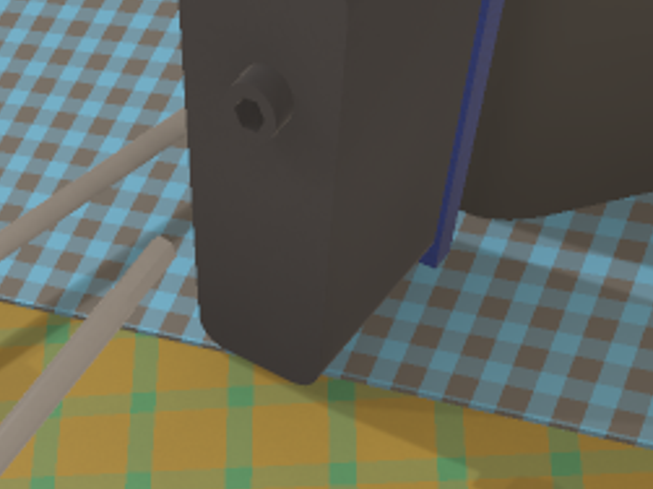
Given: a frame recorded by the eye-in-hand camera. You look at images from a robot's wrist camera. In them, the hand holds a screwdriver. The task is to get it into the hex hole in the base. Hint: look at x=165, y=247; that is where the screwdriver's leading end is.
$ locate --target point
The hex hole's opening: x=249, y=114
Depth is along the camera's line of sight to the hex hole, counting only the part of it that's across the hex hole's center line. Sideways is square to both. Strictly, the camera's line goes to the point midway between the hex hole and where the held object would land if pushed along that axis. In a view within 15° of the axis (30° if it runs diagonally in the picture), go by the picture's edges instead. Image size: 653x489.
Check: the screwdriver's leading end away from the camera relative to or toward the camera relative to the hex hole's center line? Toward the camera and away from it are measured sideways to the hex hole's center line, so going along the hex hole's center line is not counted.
away
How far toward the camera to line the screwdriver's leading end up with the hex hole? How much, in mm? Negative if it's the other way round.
+9.5
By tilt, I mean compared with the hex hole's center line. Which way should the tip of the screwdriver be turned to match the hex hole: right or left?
Right
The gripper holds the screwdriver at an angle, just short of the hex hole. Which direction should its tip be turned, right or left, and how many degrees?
Right, 3 degrees
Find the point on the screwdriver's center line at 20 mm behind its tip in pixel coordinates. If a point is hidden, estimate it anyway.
x=76, y=356
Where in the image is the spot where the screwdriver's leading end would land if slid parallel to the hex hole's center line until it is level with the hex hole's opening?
x=232, y=173
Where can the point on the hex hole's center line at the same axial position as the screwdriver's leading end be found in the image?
x=177, y=193
